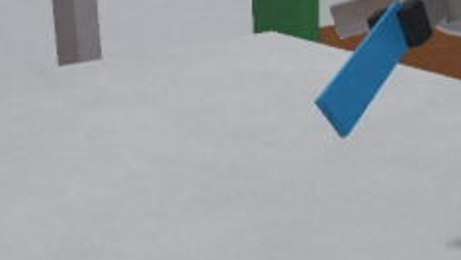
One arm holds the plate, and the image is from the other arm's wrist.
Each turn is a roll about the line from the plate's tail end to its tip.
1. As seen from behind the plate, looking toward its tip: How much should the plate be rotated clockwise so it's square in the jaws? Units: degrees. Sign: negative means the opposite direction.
-15.6
